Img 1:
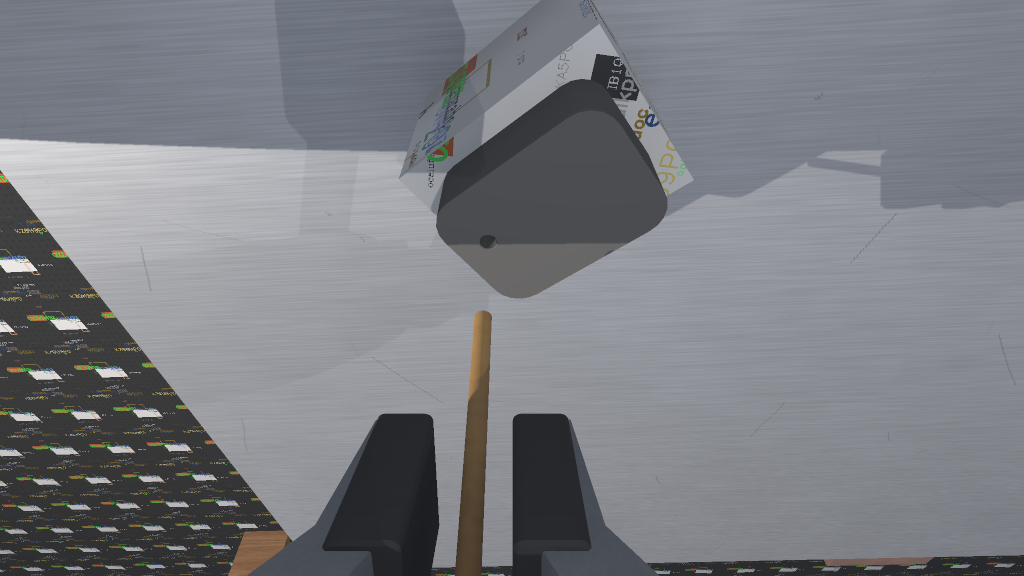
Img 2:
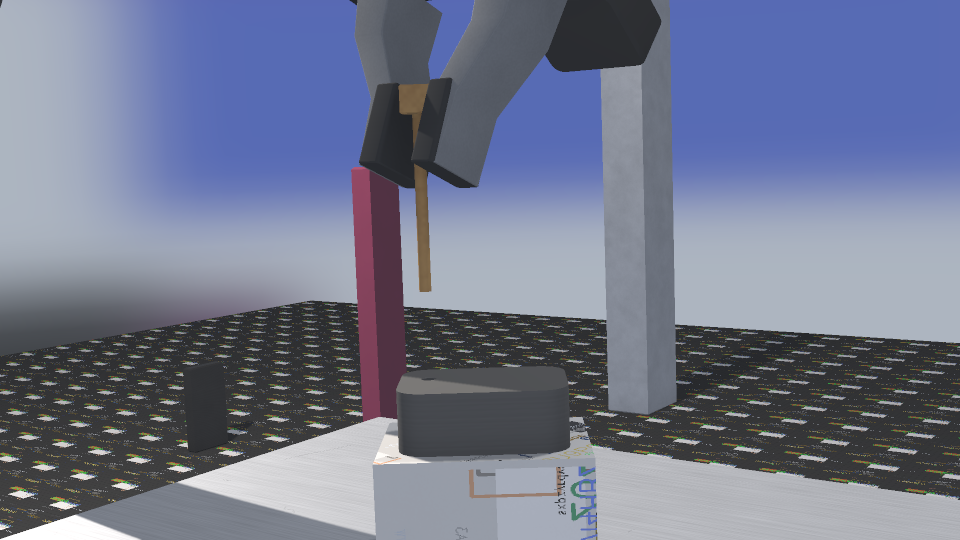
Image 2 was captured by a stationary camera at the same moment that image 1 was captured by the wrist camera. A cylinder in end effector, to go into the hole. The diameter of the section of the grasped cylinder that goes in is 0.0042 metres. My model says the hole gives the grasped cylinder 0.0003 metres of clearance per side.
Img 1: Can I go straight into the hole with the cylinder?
Yes. It's lined up and straight, so guide it straight in.
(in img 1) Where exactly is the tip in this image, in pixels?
(483, 316)
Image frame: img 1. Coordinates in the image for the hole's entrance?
(488, 242)
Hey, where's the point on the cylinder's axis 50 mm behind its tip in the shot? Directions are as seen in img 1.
(471, 523)
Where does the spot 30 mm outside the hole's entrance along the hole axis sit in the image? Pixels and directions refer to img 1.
(484, 315)
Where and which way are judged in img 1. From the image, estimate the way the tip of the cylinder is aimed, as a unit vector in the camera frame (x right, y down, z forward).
[0.00, -0.66, 0.75]
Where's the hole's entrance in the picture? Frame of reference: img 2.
(428, 378)
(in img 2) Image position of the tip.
(425, 291)
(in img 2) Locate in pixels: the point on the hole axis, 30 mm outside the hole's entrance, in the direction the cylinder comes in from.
(425, 293)
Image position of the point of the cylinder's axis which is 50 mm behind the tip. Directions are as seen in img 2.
(419, 146)
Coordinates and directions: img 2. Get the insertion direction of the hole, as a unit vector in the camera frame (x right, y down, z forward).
[0.04, 0.99, 0.10]
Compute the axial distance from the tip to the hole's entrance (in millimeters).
31 mm
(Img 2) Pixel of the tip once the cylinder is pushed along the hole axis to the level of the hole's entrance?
(428, 378)
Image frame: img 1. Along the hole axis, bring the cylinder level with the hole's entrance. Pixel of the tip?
(487, 241)
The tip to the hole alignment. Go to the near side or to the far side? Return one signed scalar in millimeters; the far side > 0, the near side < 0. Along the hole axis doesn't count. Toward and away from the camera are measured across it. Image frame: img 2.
0
